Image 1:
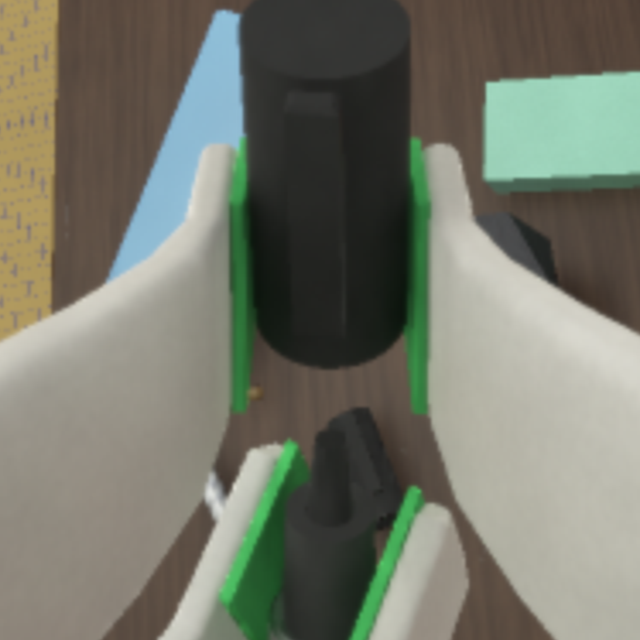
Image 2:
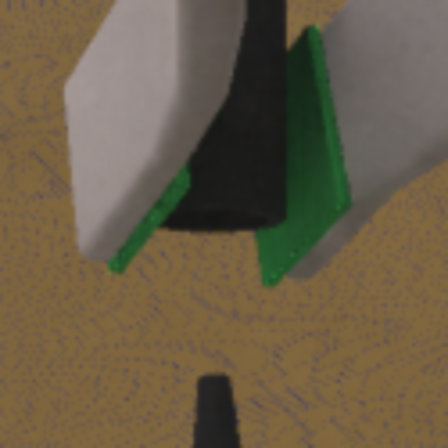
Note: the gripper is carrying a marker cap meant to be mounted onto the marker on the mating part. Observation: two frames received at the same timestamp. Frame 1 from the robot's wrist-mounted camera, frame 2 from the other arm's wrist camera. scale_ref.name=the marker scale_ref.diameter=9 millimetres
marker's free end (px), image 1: [330, 438]
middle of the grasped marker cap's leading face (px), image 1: [331, 312]
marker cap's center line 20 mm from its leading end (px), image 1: [326, 129]
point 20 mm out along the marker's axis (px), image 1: [330, 247]
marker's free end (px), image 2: [214, 378]
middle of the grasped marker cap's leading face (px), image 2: [209, 221]
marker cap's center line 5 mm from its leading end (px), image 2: [210, 163]
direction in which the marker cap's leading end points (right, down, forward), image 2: [-0.01, 0.98, -0.20]
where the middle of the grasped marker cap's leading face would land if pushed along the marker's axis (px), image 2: [215, 378]
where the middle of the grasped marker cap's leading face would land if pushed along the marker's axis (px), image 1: [331, 438]

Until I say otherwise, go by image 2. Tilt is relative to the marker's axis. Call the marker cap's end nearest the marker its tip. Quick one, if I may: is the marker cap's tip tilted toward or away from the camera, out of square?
Away

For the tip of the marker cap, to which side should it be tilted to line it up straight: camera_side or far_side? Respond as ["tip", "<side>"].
["tip", "camera_side"]

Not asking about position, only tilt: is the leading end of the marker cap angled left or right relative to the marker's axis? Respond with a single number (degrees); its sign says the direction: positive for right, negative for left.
-3

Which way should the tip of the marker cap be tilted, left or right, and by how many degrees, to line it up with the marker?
Right, 3 degrees

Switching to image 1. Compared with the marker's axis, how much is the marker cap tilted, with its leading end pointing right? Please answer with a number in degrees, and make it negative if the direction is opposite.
1
